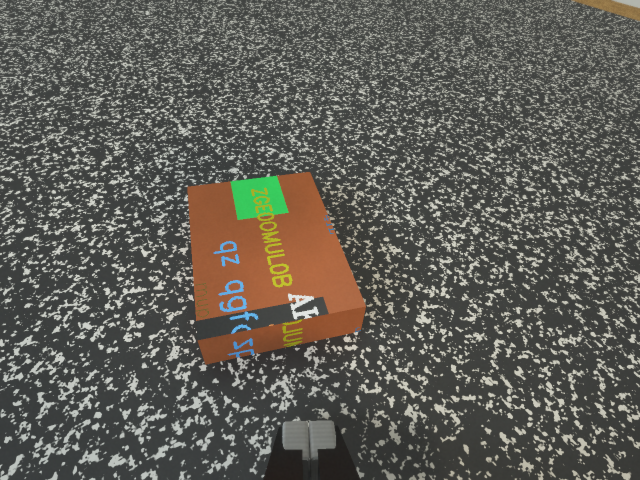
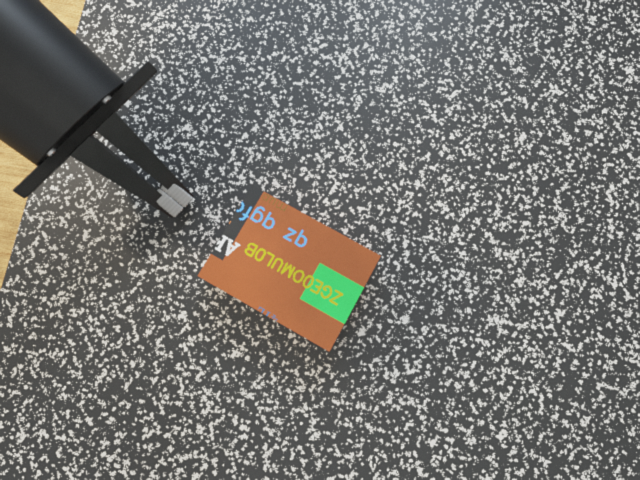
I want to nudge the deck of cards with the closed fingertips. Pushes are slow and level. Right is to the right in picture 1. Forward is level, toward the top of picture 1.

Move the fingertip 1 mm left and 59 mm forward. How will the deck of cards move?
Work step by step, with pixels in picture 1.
The push goes from [308, 431] to [309, 281].
In picture 1, it goes mostly up.
The center of mass is at [266, 252]. Projected to the push's height, it's at [266, 257].
The push's line passes right of the center of mass.
Pushing up, right of the center of mass, turns it counterclockwise.
Answer: It slides, and turns counterclockwise by about 10° (seen from above).
